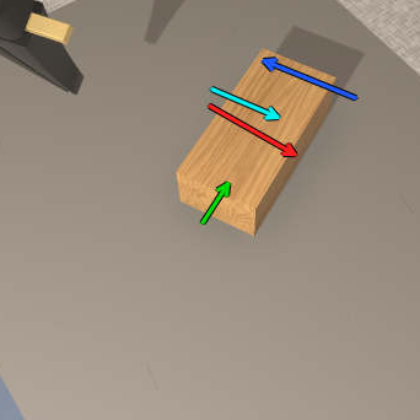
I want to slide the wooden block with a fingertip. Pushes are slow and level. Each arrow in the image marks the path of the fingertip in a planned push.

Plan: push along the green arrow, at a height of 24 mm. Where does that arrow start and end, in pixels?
From (203, 222) to (227, 184)

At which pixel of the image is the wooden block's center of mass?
(258, 139)

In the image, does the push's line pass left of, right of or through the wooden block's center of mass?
Through it

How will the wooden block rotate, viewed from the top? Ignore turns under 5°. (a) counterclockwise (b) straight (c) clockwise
b
